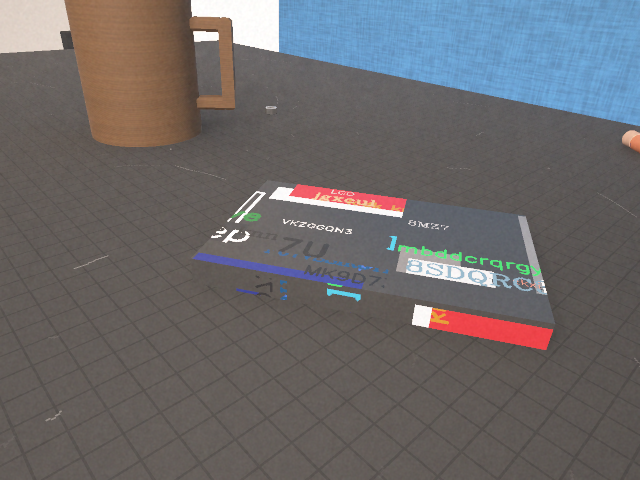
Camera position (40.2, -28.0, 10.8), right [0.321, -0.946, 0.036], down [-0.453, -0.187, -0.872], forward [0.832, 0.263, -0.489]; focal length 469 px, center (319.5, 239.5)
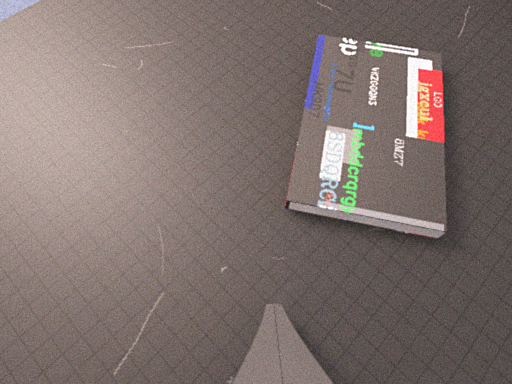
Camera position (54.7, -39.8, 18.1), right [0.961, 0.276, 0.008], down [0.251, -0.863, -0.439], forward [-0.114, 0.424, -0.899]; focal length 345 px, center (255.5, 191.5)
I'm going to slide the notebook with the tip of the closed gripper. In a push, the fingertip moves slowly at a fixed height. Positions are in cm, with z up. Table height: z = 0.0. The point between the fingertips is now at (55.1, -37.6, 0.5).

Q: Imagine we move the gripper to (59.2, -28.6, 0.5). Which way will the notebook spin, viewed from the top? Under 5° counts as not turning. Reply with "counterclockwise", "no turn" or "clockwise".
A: counterclockwise
